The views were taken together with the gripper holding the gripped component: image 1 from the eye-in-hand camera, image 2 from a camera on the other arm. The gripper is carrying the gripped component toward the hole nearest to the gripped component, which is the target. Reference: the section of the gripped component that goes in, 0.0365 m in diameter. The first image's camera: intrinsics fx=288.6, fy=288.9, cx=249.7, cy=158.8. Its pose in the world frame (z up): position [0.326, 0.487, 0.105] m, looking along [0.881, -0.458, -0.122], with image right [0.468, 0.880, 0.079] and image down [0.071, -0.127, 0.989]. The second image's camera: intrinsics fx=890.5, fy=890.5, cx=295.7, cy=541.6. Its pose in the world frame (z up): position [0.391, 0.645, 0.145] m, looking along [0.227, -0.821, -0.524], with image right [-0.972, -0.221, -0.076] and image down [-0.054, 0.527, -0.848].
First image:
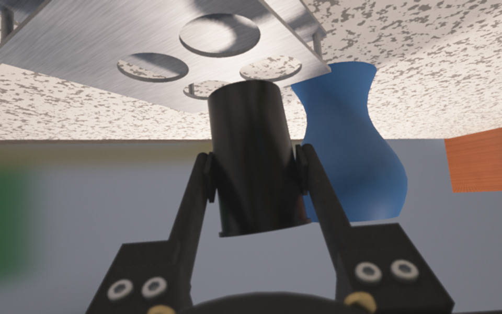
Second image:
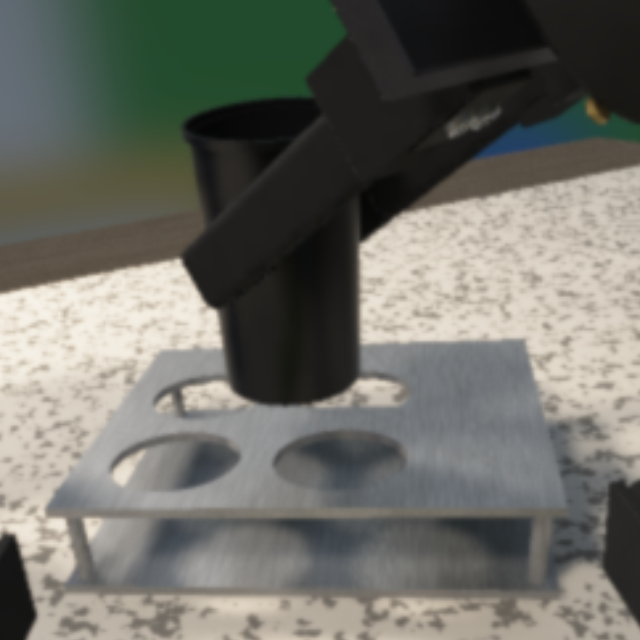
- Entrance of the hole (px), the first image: (220, 38)
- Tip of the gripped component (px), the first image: (243, 97)
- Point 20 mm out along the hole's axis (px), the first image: (223, 78)
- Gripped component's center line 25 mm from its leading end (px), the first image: (251, 145)
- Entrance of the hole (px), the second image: (339, 458)
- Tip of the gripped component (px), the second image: (293, 373)
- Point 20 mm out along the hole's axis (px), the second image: (336, 394)
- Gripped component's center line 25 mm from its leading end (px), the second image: (286, 284)
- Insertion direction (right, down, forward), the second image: [0.08, 0.85, 0.52]
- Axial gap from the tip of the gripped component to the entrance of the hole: 28 mm
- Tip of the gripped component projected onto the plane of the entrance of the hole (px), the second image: (301, 464)
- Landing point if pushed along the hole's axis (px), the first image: (239, 44)

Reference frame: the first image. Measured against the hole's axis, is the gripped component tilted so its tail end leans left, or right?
Right

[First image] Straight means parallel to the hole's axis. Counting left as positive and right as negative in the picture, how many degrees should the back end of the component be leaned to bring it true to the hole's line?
4°

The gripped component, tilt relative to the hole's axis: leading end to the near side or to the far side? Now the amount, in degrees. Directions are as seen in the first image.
4° to the far side

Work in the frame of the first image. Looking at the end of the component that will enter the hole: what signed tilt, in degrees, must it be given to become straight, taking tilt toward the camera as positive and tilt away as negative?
4°

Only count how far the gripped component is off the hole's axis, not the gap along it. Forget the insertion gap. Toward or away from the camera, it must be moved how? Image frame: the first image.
Toward the camera

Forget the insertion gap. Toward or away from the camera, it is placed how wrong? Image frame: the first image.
Too far away from the camera

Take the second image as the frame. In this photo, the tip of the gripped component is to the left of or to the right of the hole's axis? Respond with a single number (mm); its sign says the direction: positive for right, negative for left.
-11

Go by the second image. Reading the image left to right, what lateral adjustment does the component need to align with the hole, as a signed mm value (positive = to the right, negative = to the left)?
+11 mm
